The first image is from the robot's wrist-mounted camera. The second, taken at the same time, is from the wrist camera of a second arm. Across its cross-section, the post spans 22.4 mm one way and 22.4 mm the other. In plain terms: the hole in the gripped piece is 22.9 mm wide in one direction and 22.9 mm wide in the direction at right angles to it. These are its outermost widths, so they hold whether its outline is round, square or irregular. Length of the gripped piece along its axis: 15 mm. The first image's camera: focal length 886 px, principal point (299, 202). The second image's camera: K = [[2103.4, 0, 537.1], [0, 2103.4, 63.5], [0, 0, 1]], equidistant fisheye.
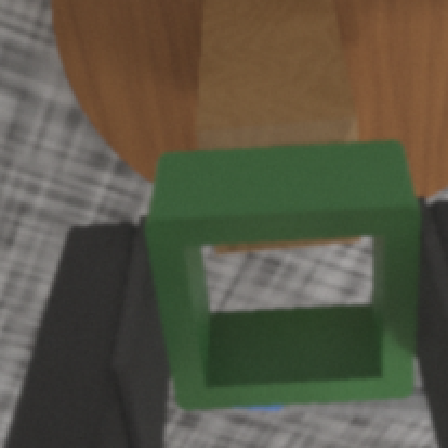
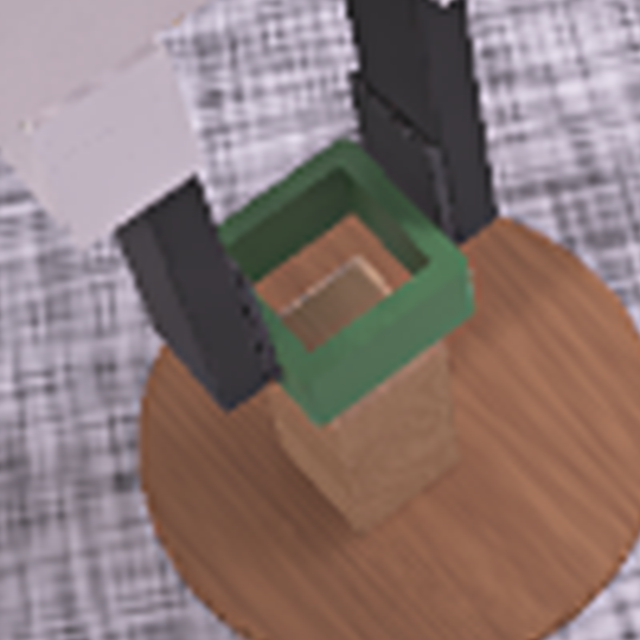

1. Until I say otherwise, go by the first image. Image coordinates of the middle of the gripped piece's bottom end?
(286, 243)
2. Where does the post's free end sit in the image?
(283, 198)
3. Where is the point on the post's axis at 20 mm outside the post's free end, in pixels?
(290, 292)
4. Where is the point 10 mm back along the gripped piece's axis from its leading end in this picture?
(288, 292)
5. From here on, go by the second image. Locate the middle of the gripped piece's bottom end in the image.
(339, 303)
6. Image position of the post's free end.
(345, 334)
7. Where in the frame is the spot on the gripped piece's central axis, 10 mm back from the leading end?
(329, 271)
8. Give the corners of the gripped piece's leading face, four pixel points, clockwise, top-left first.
(201, 295), (357, 182), (480, 310), (319, 431)
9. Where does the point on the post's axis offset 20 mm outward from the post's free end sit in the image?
(333, 273)
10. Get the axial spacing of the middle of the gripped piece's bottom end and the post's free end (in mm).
10 mm
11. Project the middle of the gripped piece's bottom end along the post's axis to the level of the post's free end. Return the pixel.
(345, 334)
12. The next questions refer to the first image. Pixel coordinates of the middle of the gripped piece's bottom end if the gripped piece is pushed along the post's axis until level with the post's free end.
(283, 197)
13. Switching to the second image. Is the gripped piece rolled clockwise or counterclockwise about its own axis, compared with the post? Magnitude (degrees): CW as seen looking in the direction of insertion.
Clockwise, 1 deg
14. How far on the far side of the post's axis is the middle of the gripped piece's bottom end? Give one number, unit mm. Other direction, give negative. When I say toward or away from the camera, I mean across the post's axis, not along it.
0
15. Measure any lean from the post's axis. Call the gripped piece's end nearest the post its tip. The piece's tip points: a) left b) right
b
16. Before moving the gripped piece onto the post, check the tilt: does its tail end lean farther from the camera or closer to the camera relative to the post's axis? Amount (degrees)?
Farther, 1 deg
